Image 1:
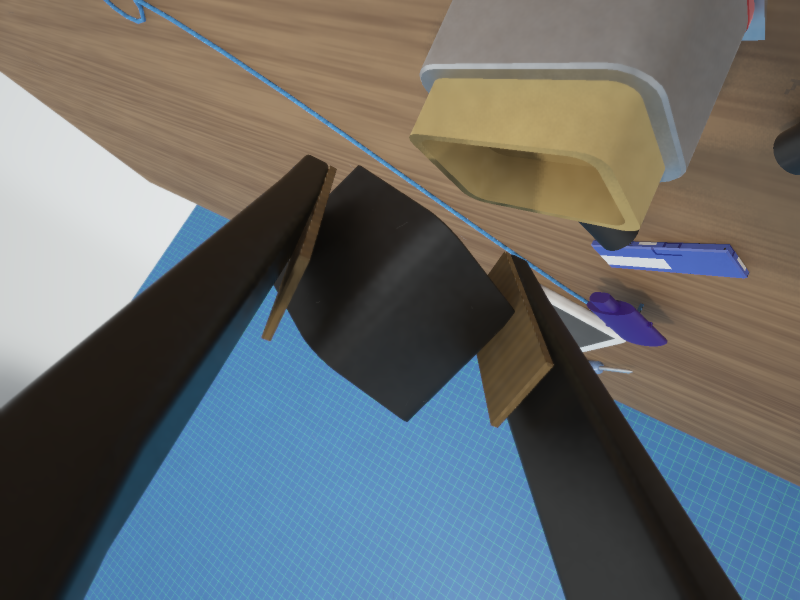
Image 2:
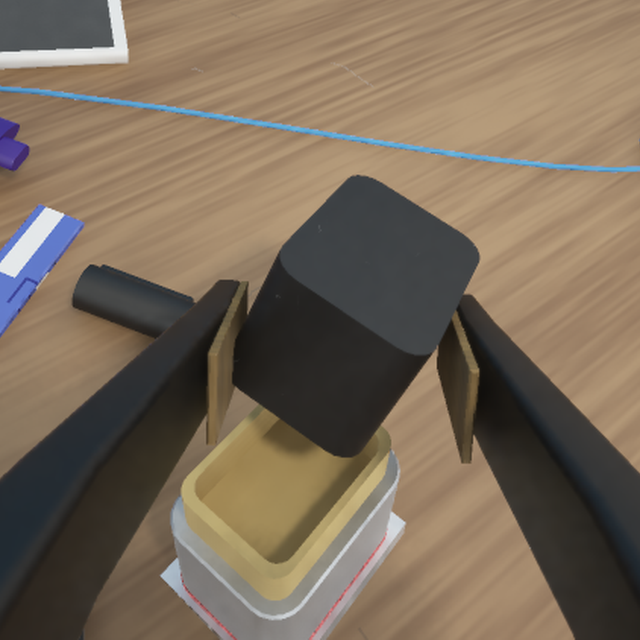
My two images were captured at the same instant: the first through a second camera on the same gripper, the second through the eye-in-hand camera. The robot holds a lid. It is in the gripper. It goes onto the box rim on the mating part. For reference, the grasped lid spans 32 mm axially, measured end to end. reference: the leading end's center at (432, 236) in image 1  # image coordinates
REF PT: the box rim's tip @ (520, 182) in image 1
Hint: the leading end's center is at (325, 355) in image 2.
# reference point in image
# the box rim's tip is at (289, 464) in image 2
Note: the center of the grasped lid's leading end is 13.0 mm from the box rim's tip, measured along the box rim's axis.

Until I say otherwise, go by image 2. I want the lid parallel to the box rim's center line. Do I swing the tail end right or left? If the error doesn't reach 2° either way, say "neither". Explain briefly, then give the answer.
Leading end at (325, 355)
30 mm back along its center line: (383, 260)
If it were straight, that would be at (333, 266)
The difference has a component of 51.3 px right
At about 5.09 px/mm, that's 51.3 / 5.09 = 10.1 mm
Its tail end leans asin(10.1 / 30) = 20° that way, so its leading end points left
Final answer: Left
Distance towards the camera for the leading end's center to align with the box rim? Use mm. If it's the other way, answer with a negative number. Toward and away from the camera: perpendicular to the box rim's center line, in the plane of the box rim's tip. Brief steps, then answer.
Image 2: leading end at (325, 355), box rim at (289, 464)
Image 1: leading end at (432, 236), box rim at (520, 182)
Let g be the gap along the axis, d the offset away from image 2's camera, and s the offset to the right in image 2
s ≈ 6.5 mm
In image 2 it looks 22.7 mm out along the axis: 0.45 g + 0.89 d - 0.04 s = 22.7
In image 1 it looks 17.5 mm out along the axis: 0.94 g + 0.31 d - 0.12 s = 17.5
Solving: g = 13.1 mm, d = 19.2 mm
Final answer: 19.2
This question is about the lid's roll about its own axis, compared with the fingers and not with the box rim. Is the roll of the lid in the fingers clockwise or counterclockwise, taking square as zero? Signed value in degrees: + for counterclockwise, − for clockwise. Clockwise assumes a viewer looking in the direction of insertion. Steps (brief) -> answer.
Across its leading end, its midline runs from (264, 313) to (389, 399)
Square in the fingers, that would run from (255, 332) to (394, 378)
So it's rolled about 22° clockwise
Final answer: -22
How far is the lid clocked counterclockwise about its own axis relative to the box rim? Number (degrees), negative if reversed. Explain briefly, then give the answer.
Across its leading end, its midline runs from (264, 313) to (389, 399)
Matched to the box rim, that would run from (272, 306) to (383, 408)
So it's rolled about 12° counterclockwise
Final answer: 12
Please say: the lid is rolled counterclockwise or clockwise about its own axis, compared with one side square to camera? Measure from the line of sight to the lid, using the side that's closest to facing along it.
Clockwise
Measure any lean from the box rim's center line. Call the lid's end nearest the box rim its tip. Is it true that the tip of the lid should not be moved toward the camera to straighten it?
Yes
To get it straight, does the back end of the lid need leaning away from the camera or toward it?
Toward the camera
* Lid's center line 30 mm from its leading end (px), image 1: (337, 330)
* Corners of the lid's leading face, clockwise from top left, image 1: (351, 158), (446, 220), (525, 323), (424, 245)
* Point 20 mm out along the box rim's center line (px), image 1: (478, 278)
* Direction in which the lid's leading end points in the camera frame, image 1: [0.71, -0.70, -0.01]
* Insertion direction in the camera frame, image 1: [0.41, -0.91, 0.05]
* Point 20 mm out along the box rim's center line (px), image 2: (290, 415)
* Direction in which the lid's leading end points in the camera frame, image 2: [-0.37, 0.75, 0.54]
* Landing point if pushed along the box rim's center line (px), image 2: (323, 388)
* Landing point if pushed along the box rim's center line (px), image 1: (456, 183)
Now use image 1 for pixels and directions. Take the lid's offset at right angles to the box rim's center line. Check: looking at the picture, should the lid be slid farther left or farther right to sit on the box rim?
Farther right
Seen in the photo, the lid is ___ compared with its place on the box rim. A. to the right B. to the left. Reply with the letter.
B
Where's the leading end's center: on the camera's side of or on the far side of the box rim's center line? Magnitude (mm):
Far side, 16.3 mm
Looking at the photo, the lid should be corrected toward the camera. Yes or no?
Yes
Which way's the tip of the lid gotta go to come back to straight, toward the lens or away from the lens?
Away
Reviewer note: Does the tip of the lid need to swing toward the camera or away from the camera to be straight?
The tip needs to swing 2° away from the camera.
